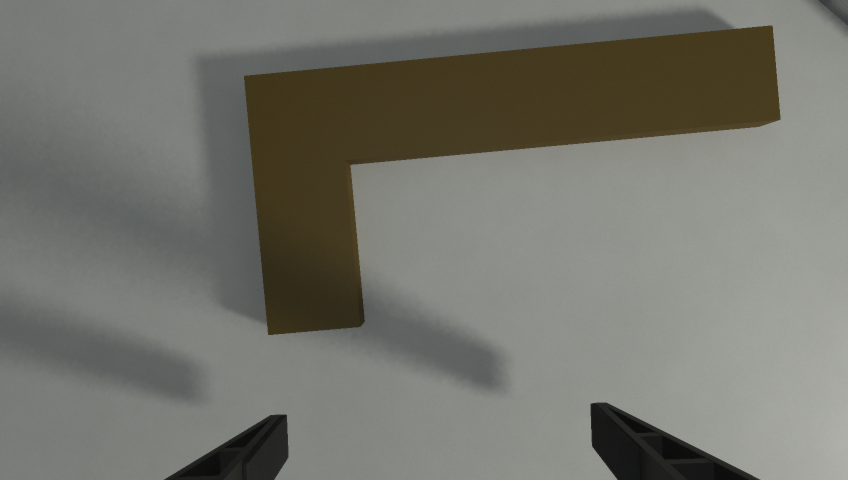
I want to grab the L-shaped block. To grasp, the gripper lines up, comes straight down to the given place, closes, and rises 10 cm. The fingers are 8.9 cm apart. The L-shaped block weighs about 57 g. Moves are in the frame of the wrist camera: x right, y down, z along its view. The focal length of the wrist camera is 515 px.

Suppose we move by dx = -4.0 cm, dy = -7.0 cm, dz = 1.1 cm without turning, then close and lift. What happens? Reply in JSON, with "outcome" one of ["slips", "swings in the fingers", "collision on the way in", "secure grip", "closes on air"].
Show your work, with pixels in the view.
Open fingertips: (170, 201) and (450, 189)
Their height above the table: 0.5 cm
Way in: clear.
The fingers overlap it by 0.5 cm from their tips.
Width at the pads: 2.8 cm
Once gripped, the pads press on it head-on.
Weight: about 57 g
Center of mass: (460, 137), 5.3 cm horizontally from the middle of where it's gripped
The pads can hold that.
Answer: {"outcome": "secure grip"}

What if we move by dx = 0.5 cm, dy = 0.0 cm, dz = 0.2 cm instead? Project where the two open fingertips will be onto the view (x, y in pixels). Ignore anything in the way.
(307, 433) and (606, 422)

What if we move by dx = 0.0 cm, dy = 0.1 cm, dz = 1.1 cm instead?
(297, 425) and (579, 415)
